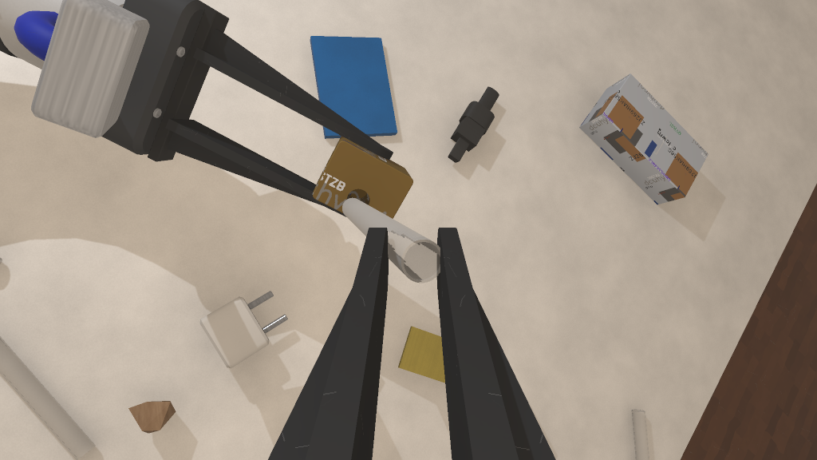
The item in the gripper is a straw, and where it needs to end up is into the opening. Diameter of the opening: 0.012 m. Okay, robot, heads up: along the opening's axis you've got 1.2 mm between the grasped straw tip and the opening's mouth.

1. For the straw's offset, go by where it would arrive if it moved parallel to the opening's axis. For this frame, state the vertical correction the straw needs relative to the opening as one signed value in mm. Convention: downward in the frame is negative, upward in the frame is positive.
+3.9 mm

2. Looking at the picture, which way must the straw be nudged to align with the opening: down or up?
Up

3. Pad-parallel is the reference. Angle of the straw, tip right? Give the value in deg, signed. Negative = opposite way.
-15

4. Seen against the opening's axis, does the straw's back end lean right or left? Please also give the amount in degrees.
8° right

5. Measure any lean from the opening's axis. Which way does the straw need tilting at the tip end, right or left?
Right

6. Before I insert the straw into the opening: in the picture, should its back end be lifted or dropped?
Dropped

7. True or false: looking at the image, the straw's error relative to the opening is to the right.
False

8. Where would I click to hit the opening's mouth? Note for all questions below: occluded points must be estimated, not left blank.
(358, 200)

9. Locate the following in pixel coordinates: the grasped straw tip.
(352, 208)

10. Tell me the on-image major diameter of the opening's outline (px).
23

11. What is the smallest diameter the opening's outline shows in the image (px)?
22

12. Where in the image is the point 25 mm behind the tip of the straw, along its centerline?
(359, 213)

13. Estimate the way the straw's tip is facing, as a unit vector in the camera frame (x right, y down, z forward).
[-0.25, -0.15, 0.96]

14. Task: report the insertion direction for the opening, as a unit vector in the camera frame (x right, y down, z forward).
[-0.12, -0.29, 0.95]

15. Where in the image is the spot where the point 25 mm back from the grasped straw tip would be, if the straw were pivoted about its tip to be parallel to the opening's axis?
(352, 221)

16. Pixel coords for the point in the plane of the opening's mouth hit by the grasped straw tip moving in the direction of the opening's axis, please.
(352, 207)
